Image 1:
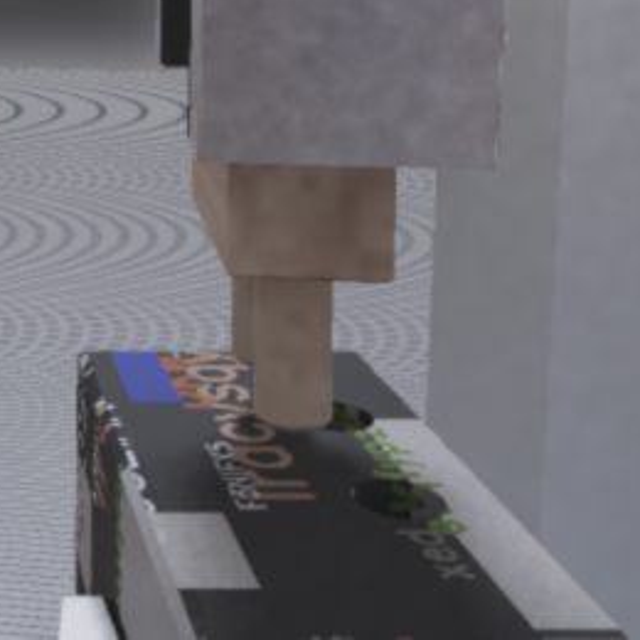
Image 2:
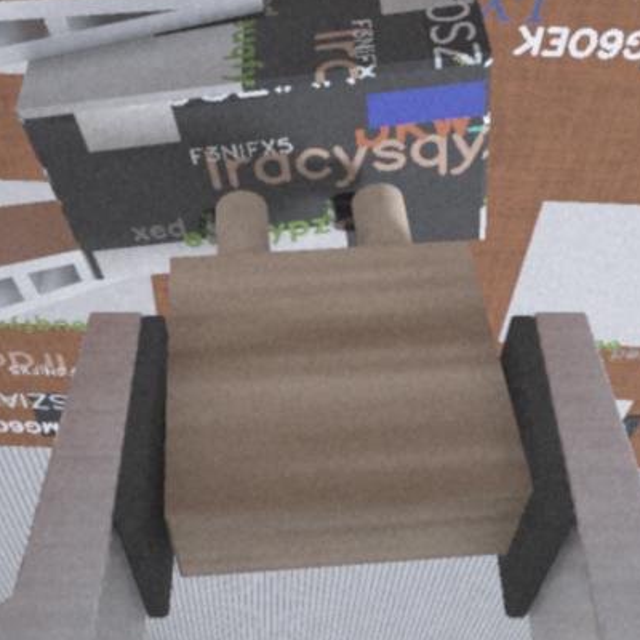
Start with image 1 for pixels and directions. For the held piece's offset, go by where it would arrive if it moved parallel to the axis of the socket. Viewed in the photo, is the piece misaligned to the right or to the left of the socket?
Left
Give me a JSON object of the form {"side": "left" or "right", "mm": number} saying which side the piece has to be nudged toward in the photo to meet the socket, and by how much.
{"side": "right", "mm": 7.7}
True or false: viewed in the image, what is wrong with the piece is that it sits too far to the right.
False
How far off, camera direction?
1.6 mm too far from the camera.
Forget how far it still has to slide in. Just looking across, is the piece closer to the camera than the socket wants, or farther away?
farther away
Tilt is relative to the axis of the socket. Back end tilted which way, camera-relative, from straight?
Away from the camera.
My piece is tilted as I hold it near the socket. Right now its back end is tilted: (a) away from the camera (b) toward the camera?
a
